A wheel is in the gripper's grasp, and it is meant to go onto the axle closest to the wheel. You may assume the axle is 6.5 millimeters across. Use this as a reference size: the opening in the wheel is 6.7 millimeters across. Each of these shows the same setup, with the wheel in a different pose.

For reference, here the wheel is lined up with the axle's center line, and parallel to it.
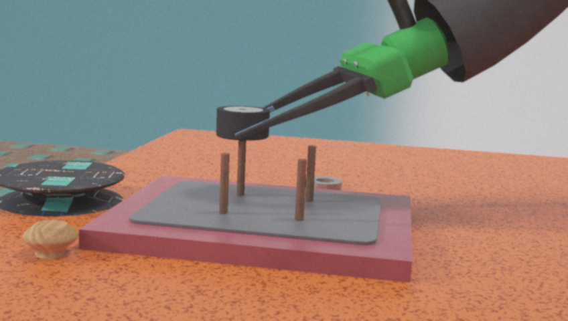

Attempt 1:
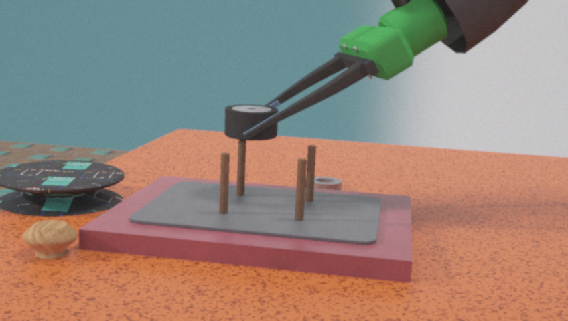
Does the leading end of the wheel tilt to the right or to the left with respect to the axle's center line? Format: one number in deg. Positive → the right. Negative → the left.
0
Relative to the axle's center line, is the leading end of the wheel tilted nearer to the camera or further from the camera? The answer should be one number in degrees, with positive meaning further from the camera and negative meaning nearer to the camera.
2

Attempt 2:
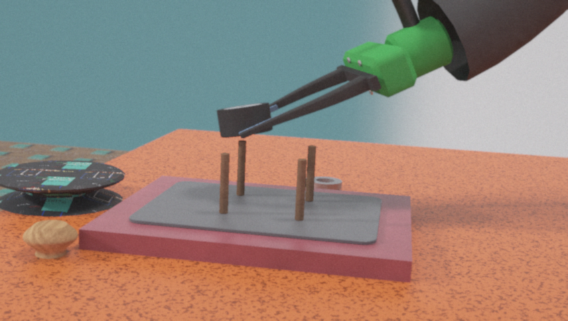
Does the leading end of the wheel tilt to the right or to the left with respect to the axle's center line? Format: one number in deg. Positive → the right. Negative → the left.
11
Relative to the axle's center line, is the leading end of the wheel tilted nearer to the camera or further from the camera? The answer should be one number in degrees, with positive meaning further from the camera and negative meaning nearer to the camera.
-5

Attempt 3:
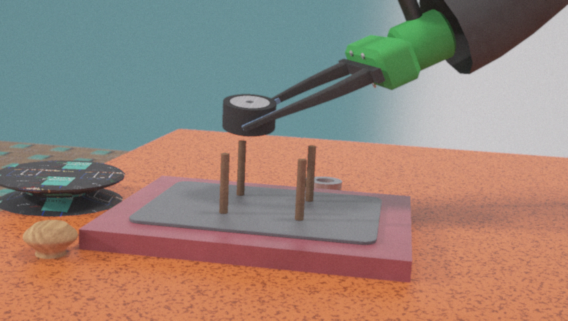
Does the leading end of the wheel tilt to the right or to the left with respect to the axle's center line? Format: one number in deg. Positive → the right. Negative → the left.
-1
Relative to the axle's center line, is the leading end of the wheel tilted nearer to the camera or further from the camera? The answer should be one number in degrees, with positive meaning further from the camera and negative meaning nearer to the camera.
10
